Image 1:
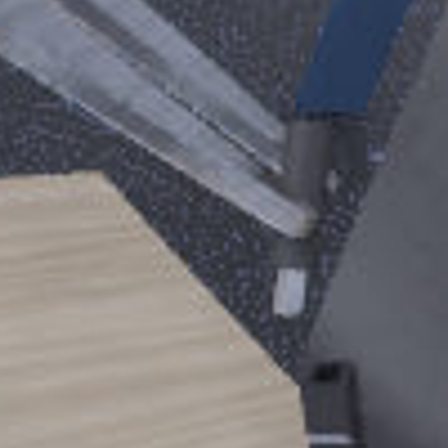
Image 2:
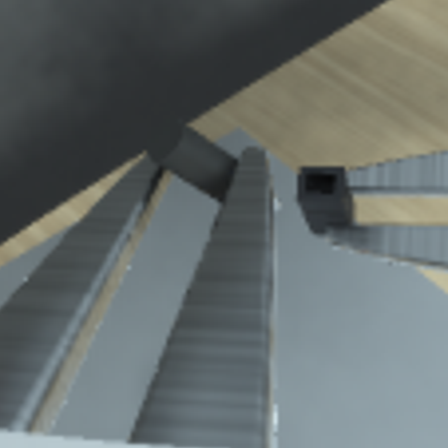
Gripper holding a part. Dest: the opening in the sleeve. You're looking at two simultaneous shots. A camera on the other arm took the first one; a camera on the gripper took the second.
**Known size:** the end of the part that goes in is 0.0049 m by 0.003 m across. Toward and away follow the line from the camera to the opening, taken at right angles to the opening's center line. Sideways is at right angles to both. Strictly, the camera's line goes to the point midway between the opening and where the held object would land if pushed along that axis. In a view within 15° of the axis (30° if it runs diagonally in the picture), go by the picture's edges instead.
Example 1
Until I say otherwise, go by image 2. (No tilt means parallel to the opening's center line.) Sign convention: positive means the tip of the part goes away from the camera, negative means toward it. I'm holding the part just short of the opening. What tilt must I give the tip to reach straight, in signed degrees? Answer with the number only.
20
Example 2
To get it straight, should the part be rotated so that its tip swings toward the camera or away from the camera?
Away from the camera
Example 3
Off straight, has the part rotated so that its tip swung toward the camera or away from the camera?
Toward the camera
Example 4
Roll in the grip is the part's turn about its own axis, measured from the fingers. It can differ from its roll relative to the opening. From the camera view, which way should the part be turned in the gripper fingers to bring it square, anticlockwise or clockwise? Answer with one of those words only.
clockwise
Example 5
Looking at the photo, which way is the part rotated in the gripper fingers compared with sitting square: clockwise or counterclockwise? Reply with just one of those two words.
counterclockwise
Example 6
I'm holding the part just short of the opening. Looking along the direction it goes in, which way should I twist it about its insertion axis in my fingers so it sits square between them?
Clockwise
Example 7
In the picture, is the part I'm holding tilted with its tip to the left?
No
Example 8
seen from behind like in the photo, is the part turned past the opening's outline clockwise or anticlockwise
anticlockwise
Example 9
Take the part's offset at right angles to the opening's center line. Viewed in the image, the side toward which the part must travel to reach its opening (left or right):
Right
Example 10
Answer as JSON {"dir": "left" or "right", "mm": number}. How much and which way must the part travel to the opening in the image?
{"dir": "right", "mm": 9.5}
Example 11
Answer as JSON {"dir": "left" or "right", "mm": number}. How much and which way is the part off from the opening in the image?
{"dir": "left", "mm": 9.5}
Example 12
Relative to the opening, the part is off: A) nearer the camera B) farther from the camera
A
